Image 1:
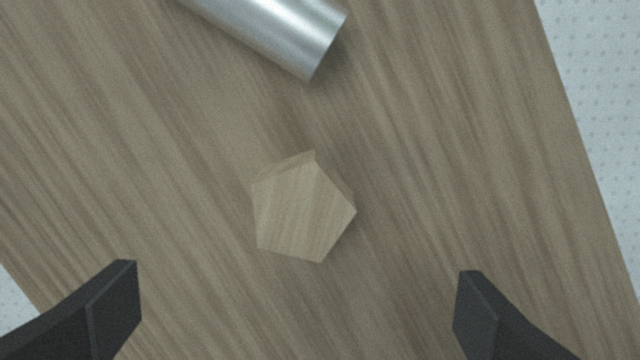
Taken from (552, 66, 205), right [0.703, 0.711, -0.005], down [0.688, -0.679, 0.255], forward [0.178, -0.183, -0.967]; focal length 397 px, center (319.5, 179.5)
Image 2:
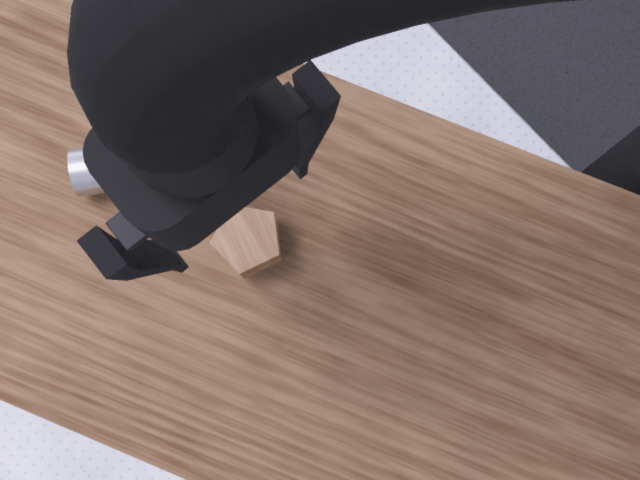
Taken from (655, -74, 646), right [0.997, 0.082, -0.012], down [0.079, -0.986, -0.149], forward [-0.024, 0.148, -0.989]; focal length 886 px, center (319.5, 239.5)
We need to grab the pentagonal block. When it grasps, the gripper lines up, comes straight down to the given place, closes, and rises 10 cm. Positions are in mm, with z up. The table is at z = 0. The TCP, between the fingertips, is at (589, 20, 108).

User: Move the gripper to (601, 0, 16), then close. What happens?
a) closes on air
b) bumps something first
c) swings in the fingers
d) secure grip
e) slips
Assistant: d

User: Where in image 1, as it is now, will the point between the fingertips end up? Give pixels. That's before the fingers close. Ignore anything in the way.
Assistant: (297, 238)

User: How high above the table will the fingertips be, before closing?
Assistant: 16 mm

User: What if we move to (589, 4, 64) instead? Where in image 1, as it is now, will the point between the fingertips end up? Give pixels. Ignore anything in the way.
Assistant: (274, 260)

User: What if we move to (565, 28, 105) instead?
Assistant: (255, 214)

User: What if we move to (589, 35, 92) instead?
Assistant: (335, 236)

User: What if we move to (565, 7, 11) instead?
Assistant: (256, 177)

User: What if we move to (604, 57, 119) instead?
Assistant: (449, 260)

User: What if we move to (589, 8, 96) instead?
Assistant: (273, 298)

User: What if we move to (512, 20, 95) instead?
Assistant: (98, 89)
